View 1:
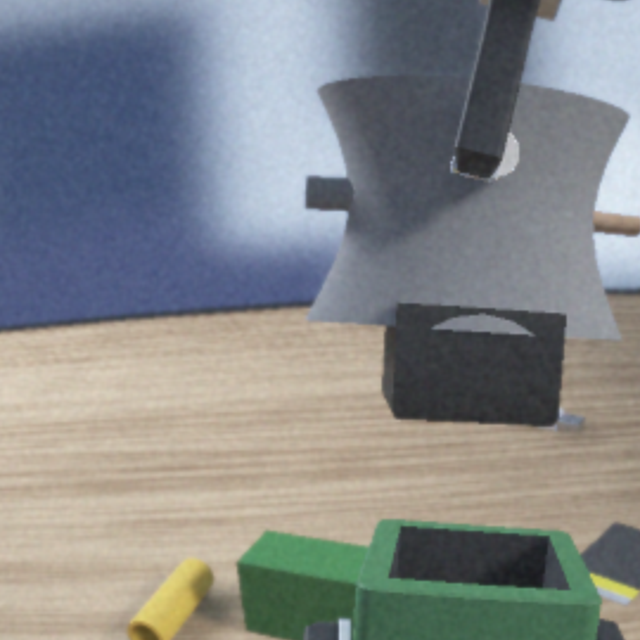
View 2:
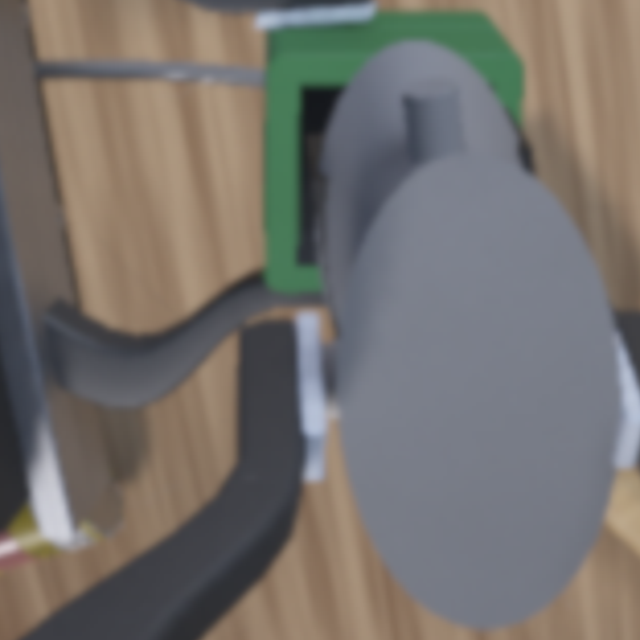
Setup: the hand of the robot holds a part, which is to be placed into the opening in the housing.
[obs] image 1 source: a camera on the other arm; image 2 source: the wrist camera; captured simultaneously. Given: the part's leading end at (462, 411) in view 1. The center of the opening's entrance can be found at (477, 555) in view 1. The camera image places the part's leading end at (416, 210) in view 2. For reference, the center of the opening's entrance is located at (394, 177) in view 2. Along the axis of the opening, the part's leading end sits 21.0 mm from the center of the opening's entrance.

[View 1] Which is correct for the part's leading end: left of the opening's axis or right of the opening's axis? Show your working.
Tip at (462, 411), opening at (477, 555)
Gap along the axis ≈ 21.0 mm
Pushed straight in, it lands at (451, 553)
Its miss has a component of 26.6 px left
Scale that way ≈ 6.78 px/mm
Offset = 26.6 / 6.78 = 3.9 mm
Final answer: Left
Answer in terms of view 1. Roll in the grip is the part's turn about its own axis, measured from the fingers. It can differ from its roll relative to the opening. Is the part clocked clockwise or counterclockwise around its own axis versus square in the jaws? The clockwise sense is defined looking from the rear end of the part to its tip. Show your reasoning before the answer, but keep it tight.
Across its tip, its midline runs from (389, 408) to (532, 414)
Square in the fingers, that would run from (389, 406) to (534, 416)
So it's rolled about 9° counterclockwise
Final answer: Counterclockwise
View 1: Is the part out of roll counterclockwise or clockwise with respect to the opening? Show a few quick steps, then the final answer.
Across its tip, its midline runs from (389, 408) to (532, 414)
Matched to the opening, that would run from (389, 406) to (534, 416)
So it's rolled about 9° counterclockwise
Final answer: Counterclockwise
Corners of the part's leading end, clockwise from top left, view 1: (384, 398), (516, 404), (552, 427), (395, 419)
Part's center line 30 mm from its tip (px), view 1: (474, 198)
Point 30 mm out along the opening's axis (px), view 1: (494, 350)
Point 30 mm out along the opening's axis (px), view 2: (424, 277)
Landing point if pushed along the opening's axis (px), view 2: (396, 148)
